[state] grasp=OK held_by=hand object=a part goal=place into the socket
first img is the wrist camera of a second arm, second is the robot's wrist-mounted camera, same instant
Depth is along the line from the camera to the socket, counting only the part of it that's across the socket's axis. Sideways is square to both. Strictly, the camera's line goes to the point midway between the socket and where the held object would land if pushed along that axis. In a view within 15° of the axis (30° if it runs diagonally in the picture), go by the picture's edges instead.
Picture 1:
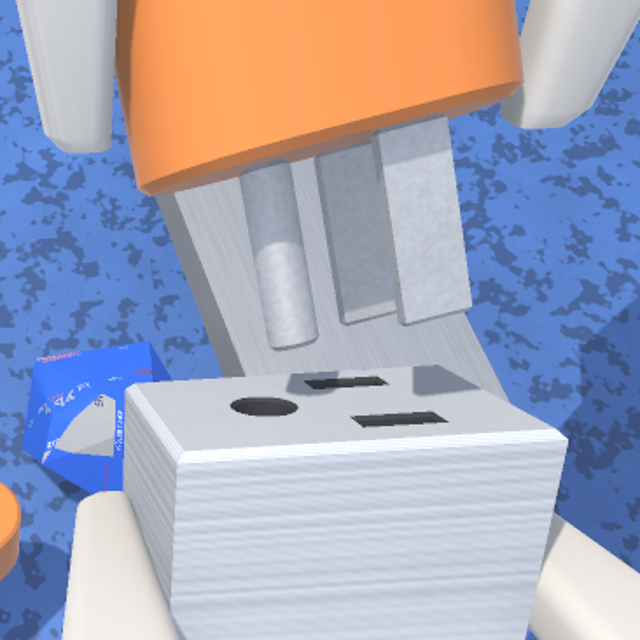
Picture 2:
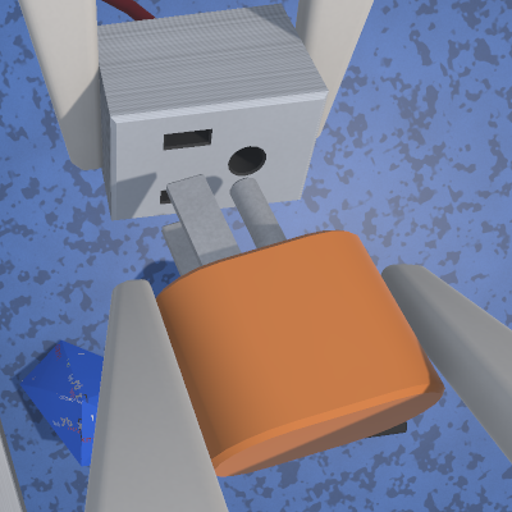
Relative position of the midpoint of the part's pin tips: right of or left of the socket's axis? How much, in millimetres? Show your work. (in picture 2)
Tip at [209, 194], socket at [213, 165]
Gap along the axis ≈ 7.2 mm
Pushed straight in, it lands at [200, 167]
Its miss has a component of 13.4 px left
Scale that way ≈ 5.87 px/mm
Offset = 13.4 / 5.87 = 2.3 mm
So: 2.3 mm left
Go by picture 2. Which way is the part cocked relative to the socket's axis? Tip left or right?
Left
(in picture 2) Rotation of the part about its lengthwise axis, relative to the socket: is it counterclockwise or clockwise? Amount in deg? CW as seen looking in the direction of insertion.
3 degrees counterclockwise
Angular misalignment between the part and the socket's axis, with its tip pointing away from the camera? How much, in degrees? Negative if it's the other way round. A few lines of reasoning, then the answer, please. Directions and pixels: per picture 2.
Tip at [209, 194]
30 mm back along its center line: [282, 347]
If it were straight, that would be at [253, 332]
The difference has a component of 28.5 px away from the camera
At about 3.7 px/mm, that's 28.5 / 3.7 = 7.7 mm
Its tail end leans asin(7.7 / 30) = 15° that way, so its tip points towards the camera
So: -15
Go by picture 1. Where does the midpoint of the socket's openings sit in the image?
[321, 402]
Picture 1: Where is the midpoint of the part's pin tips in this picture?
[351, 331]
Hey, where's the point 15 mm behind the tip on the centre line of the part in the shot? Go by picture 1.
[327, 177]
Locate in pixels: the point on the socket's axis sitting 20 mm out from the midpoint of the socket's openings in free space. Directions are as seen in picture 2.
[241, 246]
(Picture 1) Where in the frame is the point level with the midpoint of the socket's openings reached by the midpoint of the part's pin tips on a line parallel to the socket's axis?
[343, 401]
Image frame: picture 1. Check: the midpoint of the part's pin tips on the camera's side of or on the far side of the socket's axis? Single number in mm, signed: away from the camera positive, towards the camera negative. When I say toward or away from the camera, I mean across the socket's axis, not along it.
1.0
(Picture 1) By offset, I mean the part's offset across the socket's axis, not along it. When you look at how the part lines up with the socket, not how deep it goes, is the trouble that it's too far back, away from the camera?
Yes
